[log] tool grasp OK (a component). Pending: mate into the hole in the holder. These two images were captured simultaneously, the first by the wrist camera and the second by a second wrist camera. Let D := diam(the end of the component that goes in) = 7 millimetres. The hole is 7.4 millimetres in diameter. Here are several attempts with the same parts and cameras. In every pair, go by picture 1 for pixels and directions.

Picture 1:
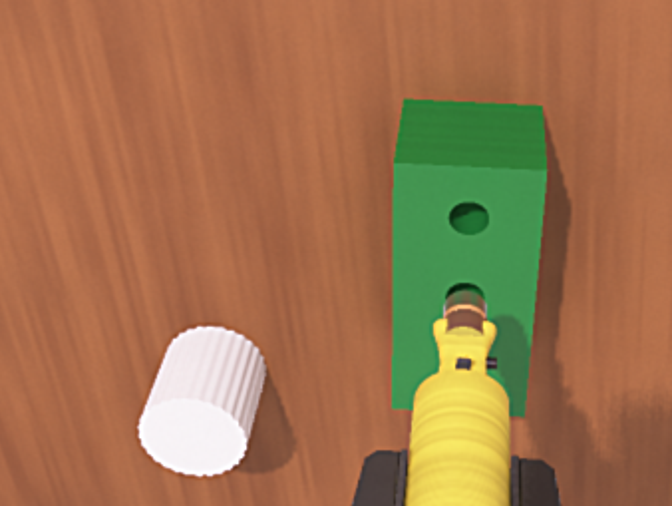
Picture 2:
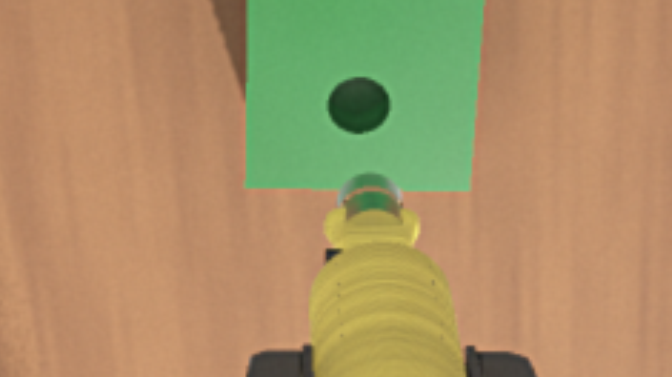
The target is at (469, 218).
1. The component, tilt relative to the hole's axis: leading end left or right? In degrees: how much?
0°

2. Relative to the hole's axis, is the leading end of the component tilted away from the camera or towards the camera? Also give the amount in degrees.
0°

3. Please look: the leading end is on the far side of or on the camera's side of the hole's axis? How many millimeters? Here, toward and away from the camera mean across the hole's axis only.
0.0 mm

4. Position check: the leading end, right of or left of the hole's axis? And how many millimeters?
0.0 mm
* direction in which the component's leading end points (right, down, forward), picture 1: [0.06, -0.48, 0.87]

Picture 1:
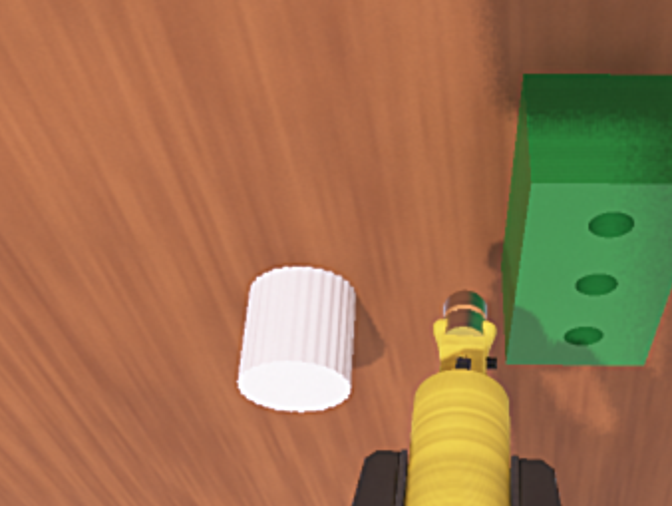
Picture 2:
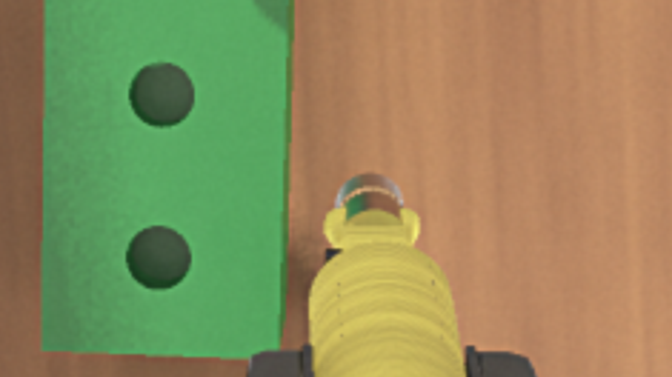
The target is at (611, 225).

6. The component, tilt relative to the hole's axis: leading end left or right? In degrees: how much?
right, 1°

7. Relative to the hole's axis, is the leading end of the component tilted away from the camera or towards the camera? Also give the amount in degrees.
away, 19°

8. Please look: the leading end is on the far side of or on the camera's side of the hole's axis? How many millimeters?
far side, 6.0 mm

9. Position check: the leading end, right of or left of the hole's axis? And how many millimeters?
left, 24.4 mm
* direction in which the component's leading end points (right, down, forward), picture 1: [0.06, -0.48, 0.87]

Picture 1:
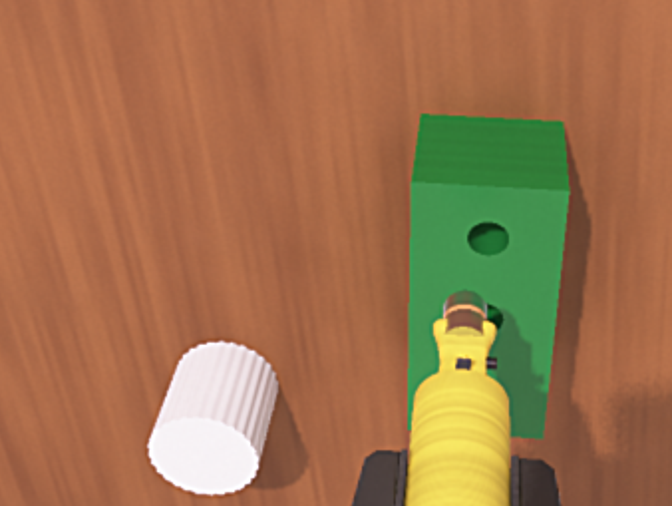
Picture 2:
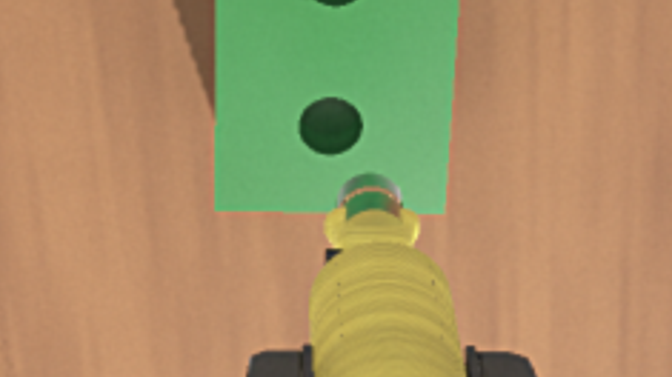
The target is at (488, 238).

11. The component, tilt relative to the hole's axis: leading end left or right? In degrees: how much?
0°

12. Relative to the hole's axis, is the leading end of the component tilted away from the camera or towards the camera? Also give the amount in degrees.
0°

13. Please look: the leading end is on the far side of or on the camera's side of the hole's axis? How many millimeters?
camera's side, 0.1 mm

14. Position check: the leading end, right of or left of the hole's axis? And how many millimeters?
left, 3.4 mm
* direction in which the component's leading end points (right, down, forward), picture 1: [0.06, -0.48, 0.87]

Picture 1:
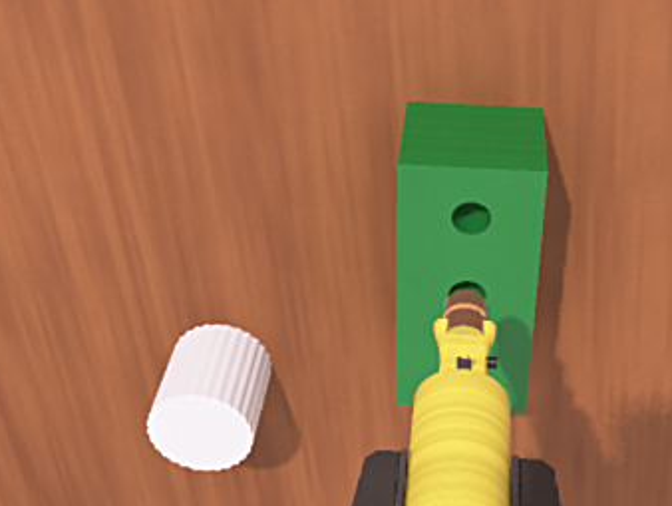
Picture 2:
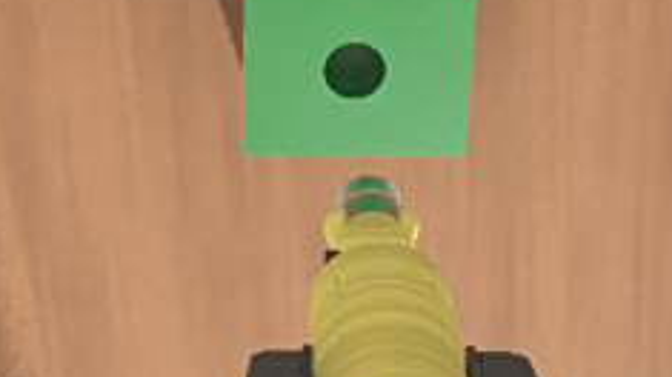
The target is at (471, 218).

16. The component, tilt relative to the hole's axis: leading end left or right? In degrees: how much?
0°

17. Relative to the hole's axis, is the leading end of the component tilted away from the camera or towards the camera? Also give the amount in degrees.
0°

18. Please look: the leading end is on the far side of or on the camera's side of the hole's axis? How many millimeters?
camera's side, 3.1 mm

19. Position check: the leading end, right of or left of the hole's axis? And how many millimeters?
left, 0.3 mm
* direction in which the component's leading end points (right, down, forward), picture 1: [0.07, -0.49, 0.87]
